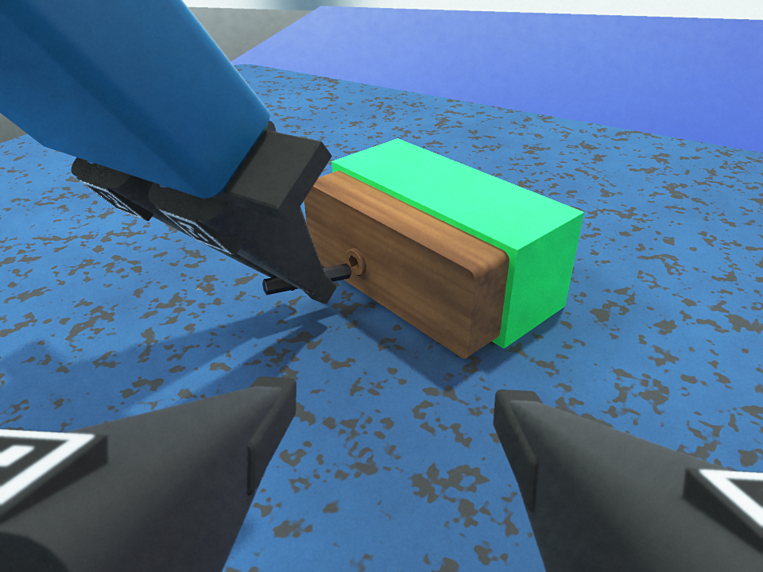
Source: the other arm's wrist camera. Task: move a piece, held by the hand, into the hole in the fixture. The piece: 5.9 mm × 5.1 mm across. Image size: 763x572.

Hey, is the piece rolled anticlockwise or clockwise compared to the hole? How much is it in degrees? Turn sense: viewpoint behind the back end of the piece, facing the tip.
Hard to tell from this view: somewhere between 21° clockwise and 9° anticlockwise. I'd look again from closer, or from another side.

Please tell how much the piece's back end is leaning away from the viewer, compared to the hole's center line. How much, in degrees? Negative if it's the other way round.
8

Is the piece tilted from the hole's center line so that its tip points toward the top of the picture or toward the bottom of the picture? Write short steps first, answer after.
Tip at [348, 270]
30 mm back along its center line: [273, 285]
If it were straight, that would be at [283, 301]
The difference has a component of 19.3 px toward the top of the picture
At about 2.78 px/mm, that's 19.3 / 2.78 = 6.9 mm
Its back end leans asin(6.9 / 30) = 13° that way, so its tip points toward the bottom of the picture
Answer: down
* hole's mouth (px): [353, 262]
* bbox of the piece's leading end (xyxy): [345, 263, 351, 277]
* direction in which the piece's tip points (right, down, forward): [0.89, -0.19, 0.41]
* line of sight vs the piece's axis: 68°
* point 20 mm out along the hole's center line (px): [312, 282]
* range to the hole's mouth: 23.4 cm
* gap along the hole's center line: 3.9 mm
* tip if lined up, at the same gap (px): [346, 266]
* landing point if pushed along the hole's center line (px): [356, 266]
